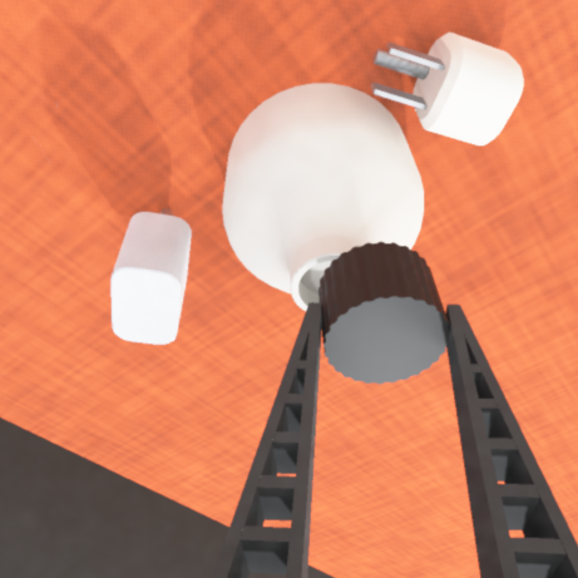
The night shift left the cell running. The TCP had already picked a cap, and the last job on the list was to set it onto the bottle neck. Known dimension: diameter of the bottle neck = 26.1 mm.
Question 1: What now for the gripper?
Shift the cap 12 mm to the left and 6 mm away from the viewer. Then guide it straight on.

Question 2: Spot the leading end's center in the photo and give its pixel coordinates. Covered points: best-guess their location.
[375, 288]

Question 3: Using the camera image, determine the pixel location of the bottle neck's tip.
[332, 287]

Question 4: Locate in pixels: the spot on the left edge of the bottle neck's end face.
[293, 294]

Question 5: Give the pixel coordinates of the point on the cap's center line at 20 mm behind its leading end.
[385, 338]

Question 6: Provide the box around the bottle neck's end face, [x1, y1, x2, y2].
[292, 255, 372, 316]

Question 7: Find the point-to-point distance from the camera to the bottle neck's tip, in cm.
16.7 cm

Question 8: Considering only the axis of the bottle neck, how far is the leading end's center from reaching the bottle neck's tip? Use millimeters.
10 mm

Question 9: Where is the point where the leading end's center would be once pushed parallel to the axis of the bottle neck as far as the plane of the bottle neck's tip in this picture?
[370, 266]

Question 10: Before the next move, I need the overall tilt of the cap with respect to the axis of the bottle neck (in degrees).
0 degrees
